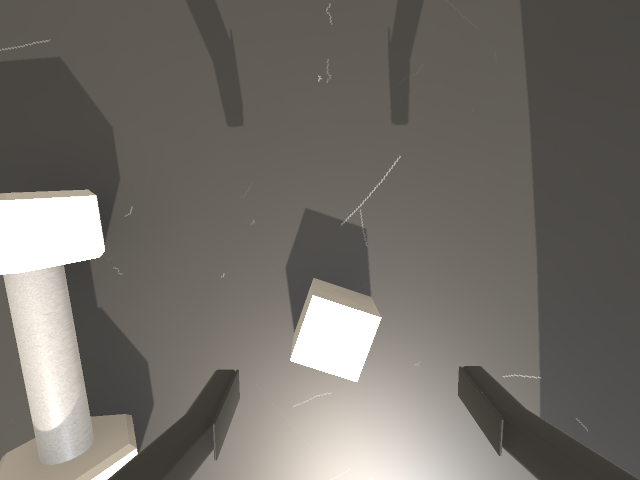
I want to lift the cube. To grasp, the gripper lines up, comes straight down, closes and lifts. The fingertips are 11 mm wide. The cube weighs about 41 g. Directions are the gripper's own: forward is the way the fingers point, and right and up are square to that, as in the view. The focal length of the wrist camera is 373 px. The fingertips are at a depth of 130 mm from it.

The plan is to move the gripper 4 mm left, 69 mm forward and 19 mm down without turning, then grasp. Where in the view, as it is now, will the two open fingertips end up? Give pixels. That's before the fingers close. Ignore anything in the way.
[260, 350] and [402, 348]

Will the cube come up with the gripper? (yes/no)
yes

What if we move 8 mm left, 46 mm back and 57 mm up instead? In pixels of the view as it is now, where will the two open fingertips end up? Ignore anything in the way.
[141, 239] and [513, 234]

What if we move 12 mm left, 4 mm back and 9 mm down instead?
[203, 414] and [427, 411]

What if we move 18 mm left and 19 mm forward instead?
[204, 359] and [395, 357]

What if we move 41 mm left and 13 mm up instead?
[117, 348] and [339, 345]

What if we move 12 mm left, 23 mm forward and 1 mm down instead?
[222, 358] and [407, 355]

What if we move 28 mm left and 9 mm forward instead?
[168, 372] and [373, 369]
